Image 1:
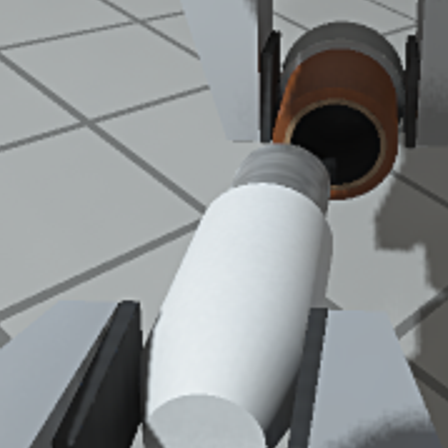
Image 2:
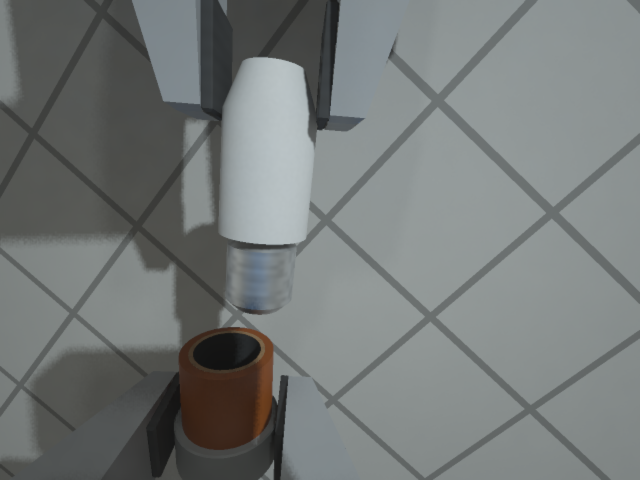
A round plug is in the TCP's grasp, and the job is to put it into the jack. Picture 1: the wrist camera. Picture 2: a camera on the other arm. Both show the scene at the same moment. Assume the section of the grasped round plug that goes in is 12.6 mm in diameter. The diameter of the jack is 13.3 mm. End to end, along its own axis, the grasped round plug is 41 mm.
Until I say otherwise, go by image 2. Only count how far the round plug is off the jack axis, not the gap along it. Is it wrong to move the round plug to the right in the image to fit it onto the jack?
Yes
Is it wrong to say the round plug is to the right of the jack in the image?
No
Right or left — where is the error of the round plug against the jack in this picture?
Right
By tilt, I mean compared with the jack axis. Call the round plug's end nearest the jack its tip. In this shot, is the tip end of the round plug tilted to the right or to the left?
It's tilted to the left.
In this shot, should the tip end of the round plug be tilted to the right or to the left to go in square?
It should be tilted to the right.
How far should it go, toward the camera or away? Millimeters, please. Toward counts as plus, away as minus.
-1.7 mm
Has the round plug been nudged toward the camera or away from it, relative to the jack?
Toward it
